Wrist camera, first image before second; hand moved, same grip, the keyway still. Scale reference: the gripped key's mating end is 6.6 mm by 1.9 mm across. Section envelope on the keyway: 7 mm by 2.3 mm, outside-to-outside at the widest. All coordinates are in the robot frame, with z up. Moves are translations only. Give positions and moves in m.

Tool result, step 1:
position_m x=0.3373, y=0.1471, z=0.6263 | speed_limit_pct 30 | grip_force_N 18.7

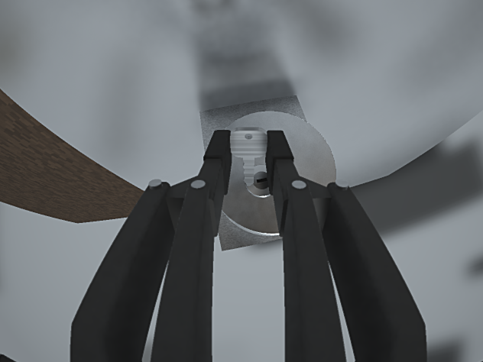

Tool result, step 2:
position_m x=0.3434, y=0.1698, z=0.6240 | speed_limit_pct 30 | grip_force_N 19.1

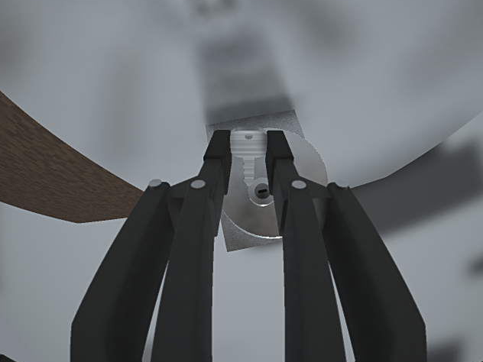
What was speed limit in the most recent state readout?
30%
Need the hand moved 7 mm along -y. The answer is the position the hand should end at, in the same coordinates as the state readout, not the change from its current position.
x=0.3434, y=0.1628, z=0.6240
